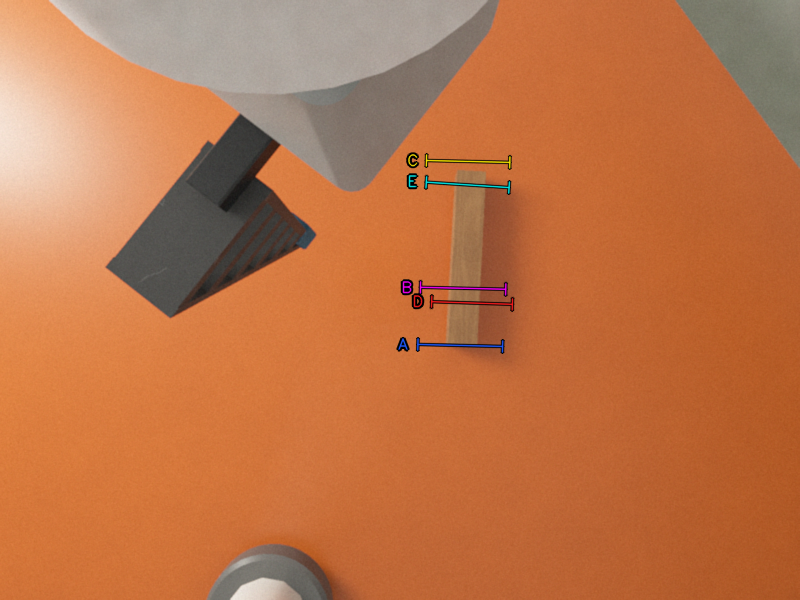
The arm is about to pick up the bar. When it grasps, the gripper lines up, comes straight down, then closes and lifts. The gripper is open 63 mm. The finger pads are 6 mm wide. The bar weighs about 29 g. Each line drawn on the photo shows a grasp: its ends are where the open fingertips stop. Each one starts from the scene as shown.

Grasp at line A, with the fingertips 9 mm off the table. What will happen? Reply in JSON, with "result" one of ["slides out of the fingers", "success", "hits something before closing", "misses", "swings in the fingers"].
{"result": "success"}

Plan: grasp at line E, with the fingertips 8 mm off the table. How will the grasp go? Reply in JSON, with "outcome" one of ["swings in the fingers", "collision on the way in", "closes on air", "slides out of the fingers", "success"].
{"outcome": "success"}

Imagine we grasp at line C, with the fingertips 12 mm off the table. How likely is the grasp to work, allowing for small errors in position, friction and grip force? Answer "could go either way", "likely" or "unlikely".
unlikely
